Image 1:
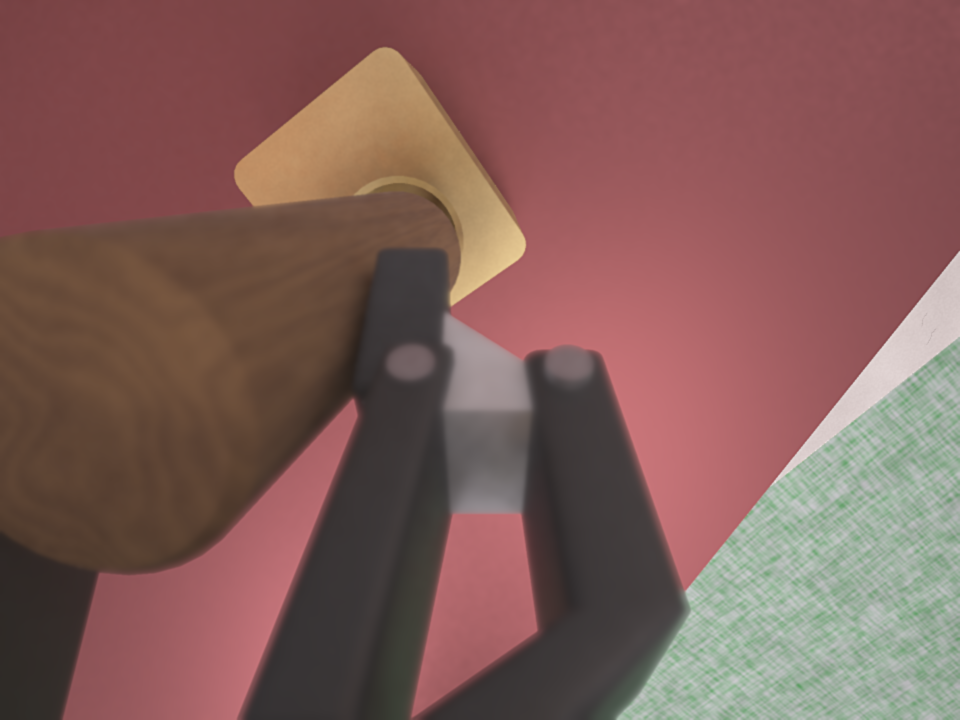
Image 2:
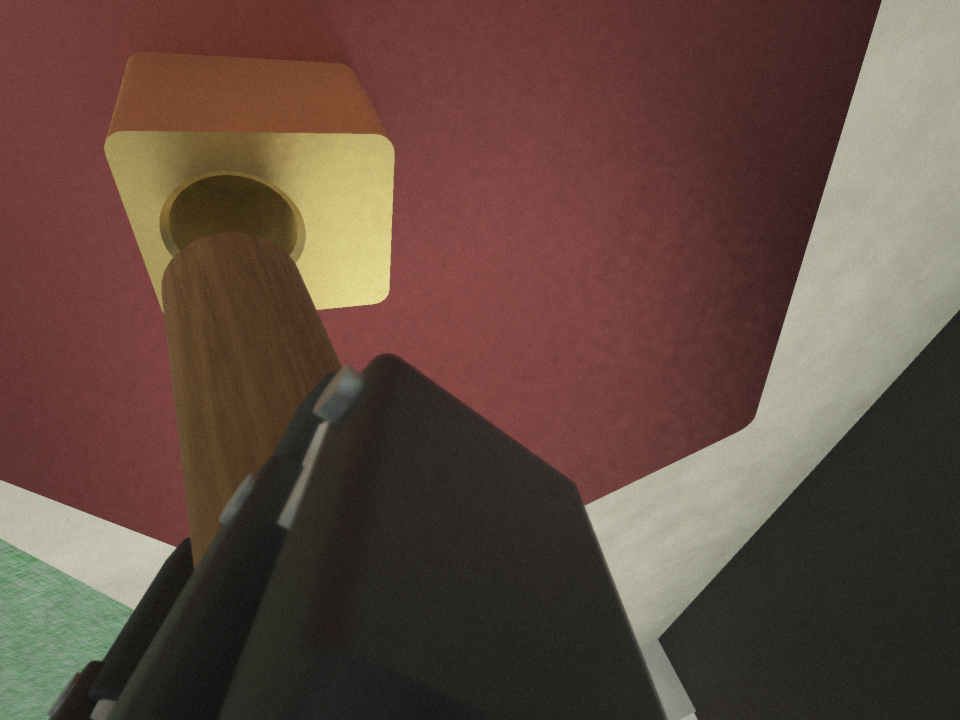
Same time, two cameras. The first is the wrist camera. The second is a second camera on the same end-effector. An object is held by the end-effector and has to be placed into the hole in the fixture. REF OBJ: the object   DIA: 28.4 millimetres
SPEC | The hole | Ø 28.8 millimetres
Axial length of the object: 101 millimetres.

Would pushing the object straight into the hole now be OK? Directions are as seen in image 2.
Not yet. Tilt the object's rear end 6.4° left and 4.8° away from the camera, pivoting on its tip. Shift the object 1 mm right and 2 mm towards the camera. Then push it straight in.
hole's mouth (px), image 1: [400, 241]
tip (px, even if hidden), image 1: [400, 255]
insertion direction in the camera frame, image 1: [0.00, -0.34, 0.94]
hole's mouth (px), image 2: [236, 234]
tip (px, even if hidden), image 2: [235, 286]
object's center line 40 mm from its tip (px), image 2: [270, 409]
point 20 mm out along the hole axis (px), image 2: [240, 283]
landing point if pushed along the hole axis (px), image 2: [232, 240]
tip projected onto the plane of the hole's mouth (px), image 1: [409, 241]
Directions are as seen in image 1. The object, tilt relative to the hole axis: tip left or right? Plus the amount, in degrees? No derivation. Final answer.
right, 7.2°
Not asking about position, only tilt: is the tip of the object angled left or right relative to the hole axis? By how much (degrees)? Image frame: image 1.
right, 7.2°
